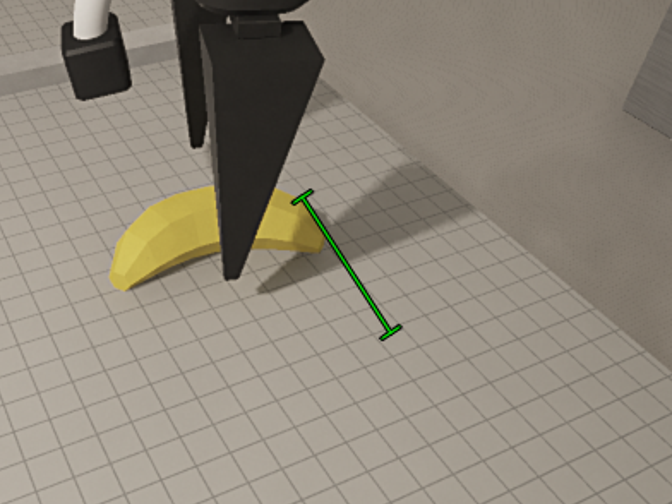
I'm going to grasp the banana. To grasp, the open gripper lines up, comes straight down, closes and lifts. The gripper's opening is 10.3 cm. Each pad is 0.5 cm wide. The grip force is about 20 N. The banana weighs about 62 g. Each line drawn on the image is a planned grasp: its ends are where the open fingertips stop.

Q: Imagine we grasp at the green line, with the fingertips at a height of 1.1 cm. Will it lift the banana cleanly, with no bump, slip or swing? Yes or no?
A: No
